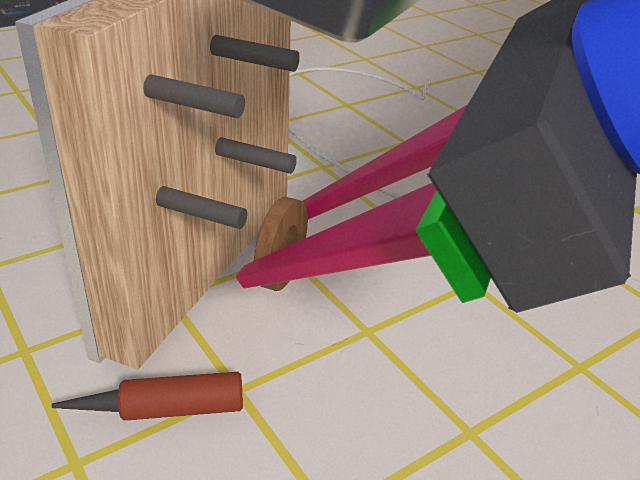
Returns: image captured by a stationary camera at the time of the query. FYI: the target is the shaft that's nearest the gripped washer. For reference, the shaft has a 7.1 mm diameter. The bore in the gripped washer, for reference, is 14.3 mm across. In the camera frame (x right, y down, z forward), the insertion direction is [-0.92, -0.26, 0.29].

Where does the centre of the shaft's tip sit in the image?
(242, 218)

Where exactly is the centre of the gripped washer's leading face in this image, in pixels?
(274, 241)

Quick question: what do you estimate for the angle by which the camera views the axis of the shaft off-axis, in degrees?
67°

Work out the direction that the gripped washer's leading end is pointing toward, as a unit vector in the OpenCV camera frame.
[-0.92, -0.25, 0.29]

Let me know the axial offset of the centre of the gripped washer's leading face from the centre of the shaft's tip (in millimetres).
11.0 mm

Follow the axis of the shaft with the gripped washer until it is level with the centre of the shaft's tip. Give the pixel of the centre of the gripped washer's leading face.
(245, 233)

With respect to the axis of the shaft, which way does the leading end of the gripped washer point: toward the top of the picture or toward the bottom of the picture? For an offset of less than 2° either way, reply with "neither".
neither

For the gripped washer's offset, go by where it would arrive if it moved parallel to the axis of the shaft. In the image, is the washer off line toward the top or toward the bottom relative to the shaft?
Toward the bottom

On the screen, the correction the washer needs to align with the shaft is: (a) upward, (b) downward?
(a) upward

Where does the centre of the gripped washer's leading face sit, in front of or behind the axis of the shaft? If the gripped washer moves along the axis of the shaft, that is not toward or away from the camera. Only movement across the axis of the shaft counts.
behind
